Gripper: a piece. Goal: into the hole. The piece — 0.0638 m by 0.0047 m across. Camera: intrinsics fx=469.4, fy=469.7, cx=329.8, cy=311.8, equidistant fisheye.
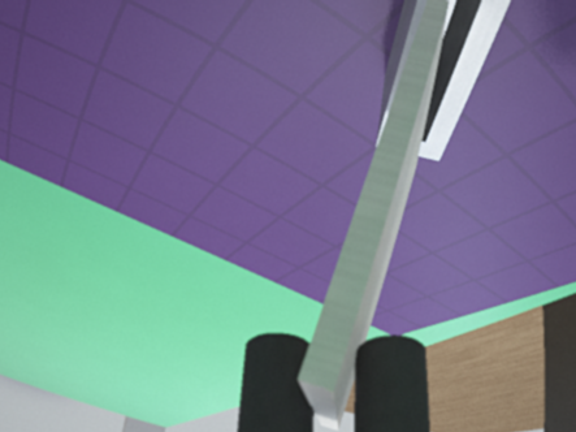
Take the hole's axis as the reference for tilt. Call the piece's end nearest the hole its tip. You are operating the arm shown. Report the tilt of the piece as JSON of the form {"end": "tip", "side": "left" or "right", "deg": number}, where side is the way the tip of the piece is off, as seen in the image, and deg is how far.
{"end": "tip", "side": "right", "deg": 10}

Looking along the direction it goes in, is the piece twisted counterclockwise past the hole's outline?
Yes.

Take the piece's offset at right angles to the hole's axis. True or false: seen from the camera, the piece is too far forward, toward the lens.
False

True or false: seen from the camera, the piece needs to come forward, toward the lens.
True

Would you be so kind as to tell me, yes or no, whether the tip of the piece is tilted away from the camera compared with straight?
No

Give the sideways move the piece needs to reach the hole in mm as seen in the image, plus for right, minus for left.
+6.4 mm

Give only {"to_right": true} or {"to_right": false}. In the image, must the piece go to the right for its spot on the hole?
{"to_right": true}
